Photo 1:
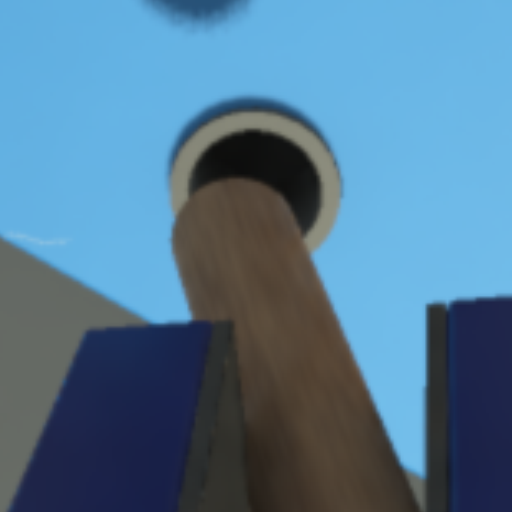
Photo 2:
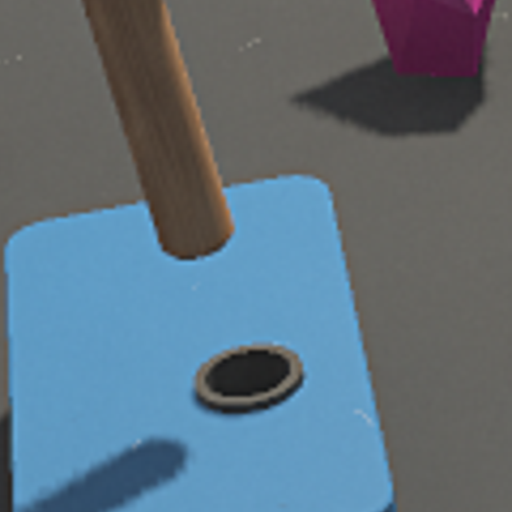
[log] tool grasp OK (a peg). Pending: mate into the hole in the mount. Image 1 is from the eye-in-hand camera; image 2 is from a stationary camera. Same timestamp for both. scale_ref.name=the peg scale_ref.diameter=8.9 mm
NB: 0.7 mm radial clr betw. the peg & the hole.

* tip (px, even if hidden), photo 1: (232,233)
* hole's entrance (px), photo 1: (255,193)
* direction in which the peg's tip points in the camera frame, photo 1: [-0.25, -0.32, 0.92]
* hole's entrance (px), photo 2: (248,373)
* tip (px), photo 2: (201,247)
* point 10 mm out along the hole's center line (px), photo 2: (234,301)
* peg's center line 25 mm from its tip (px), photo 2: (138,51)
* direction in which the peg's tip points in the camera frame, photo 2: [0.28, 0.91, 0.30]
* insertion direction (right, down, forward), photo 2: [0.16, 0.89, 0.42]
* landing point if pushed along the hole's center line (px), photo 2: (228,387)
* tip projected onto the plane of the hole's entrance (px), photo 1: (248,152)
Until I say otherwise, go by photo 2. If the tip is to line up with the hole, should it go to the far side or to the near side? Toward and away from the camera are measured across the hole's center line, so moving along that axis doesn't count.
far side
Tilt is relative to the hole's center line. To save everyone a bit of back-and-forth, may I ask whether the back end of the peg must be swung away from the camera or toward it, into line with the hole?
Toward
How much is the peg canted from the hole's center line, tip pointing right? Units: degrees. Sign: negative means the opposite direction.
6
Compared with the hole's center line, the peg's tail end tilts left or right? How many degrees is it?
left, 6°
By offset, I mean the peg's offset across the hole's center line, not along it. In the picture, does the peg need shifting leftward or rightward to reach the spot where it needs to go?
It needs shifting rightward.
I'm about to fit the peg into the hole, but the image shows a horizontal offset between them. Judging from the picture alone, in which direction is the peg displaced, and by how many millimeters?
Left, 2.6 mm.
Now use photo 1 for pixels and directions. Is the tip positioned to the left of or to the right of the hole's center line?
left
